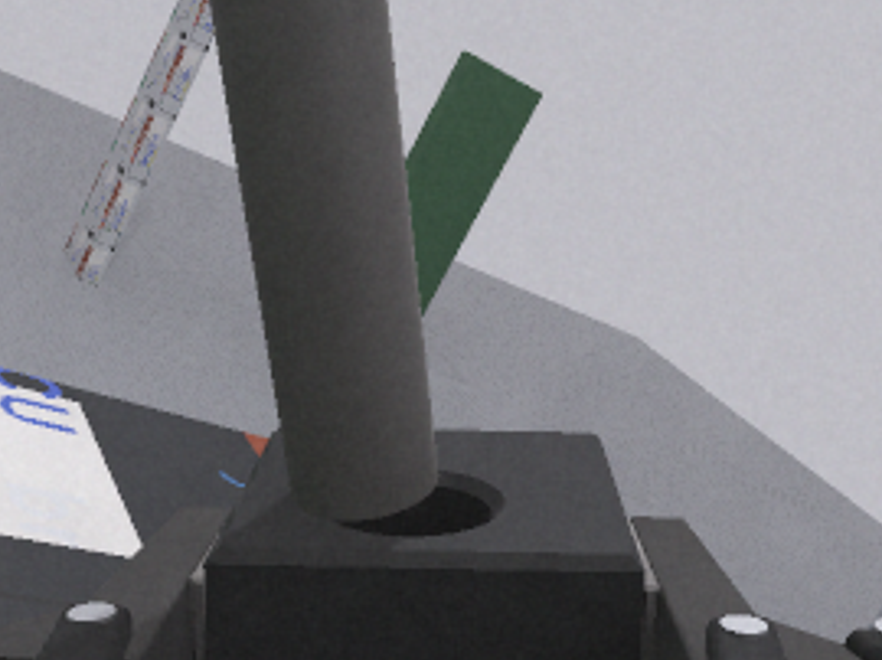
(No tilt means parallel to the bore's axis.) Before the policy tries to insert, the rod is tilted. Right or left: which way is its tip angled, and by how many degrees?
Right, 6.5 degrees
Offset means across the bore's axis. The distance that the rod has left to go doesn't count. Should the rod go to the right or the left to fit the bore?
It should go to the right.
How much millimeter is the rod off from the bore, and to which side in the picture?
5.8 mm to the left
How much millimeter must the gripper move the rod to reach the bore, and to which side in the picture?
5.8 mm to the right
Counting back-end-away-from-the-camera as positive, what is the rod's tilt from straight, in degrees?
-8.8 degrees
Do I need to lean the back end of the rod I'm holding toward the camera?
No.
